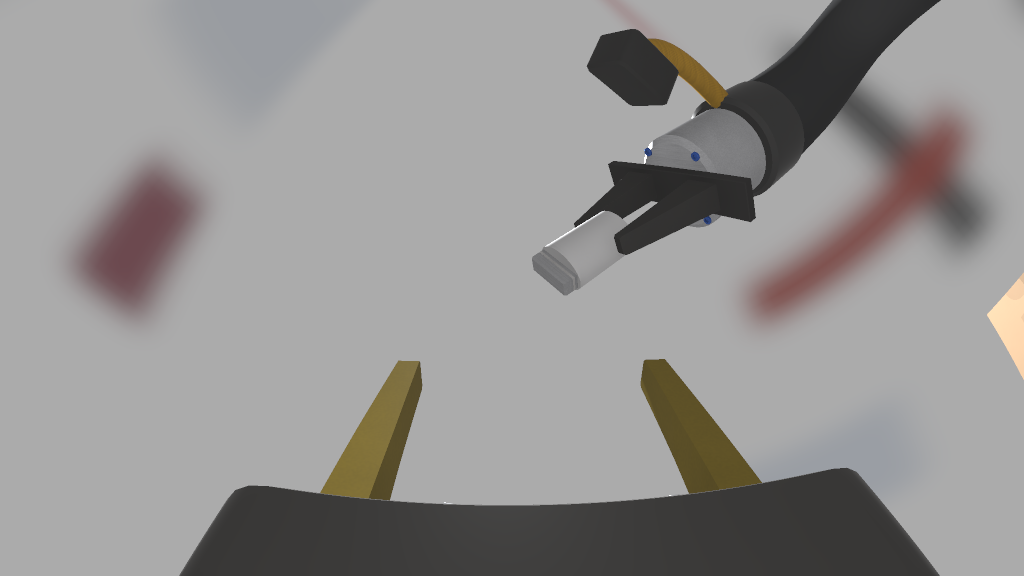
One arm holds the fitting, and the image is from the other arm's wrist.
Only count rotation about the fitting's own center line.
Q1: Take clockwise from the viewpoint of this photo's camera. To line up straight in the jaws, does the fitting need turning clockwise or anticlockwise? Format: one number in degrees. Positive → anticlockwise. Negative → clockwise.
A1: 20
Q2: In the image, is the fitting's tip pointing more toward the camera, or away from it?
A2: toward
